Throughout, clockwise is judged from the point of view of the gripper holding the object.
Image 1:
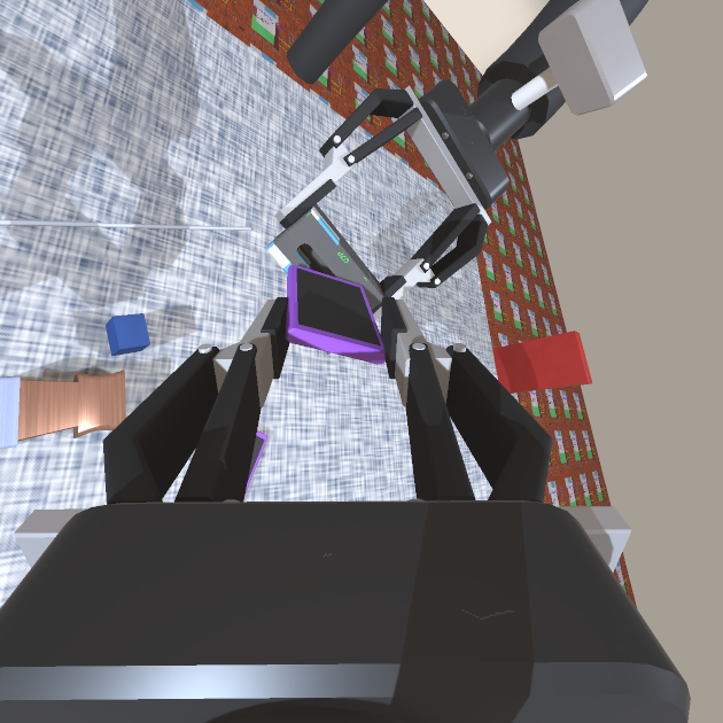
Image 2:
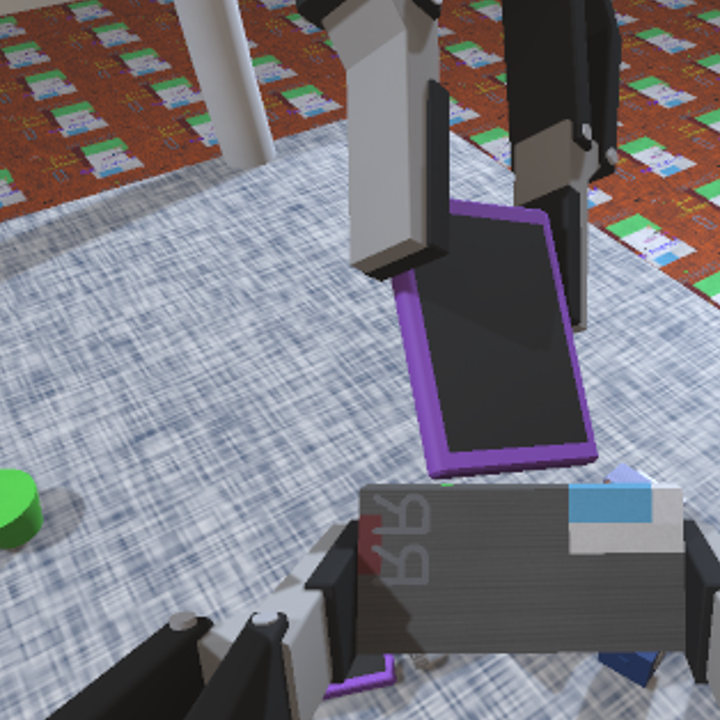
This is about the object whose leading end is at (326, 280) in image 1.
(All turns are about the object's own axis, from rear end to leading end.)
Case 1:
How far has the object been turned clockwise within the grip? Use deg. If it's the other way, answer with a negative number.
22
